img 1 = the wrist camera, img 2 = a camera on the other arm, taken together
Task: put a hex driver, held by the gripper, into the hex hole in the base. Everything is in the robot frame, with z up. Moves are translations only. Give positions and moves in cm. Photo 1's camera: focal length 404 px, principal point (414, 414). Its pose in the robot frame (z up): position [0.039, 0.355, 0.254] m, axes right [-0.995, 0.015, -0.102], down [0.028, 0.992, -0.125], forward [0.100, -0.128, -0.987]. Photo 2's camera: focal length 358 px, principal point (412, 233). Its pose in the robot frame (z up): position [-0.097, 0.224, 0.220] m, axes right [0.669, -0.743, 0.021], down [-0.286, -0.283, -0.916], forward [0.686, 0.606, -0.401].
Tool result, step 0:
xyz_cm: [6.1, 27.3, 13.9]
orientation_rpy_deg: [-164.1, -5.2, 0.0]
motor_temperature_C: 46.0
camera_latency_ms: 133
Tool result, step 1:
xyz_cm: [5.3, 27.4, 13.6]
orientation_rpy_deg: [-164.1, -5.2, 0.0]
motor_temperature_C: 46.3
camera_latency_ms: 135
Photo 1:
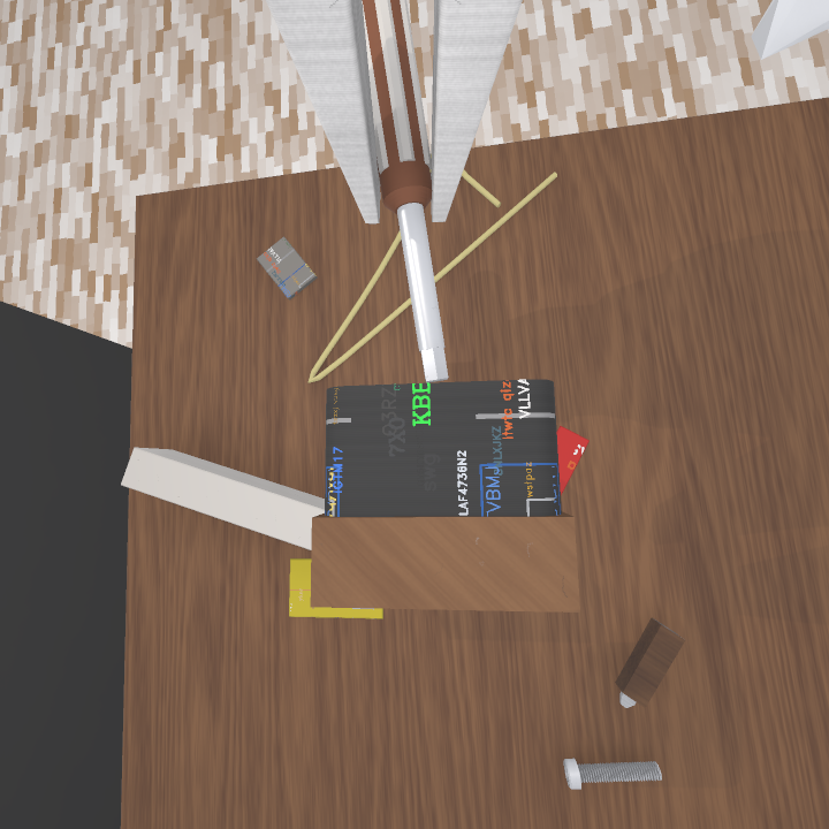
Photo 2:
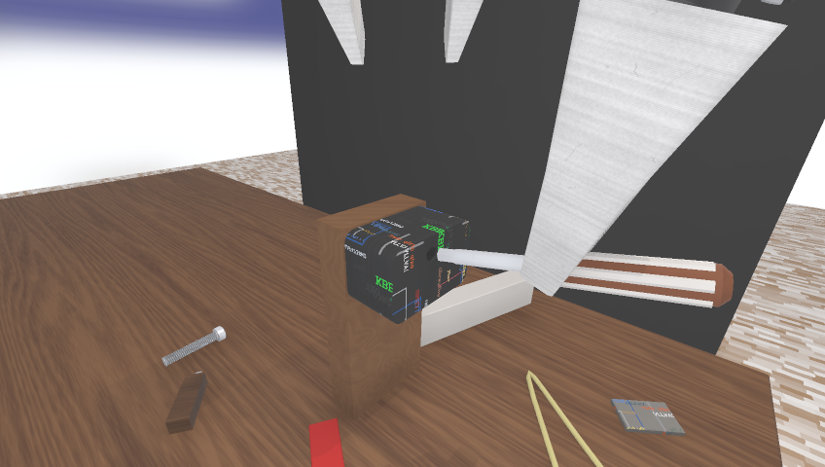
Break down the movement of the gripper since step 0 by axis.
[-0.8, 0.1, -0.3]

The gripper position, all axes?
[5.3, 27.4, 13.6]
